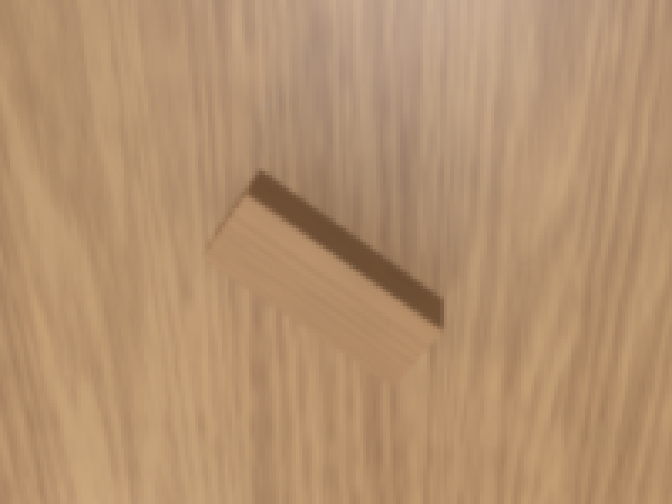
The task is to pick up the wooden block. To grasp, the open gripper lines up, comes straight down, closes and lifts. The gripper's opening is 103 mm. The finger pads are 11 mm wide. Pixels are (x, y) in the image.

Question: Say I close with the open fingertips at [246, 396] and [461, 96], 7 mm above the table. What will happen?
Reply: It's held firmly, and lifts cleanly.
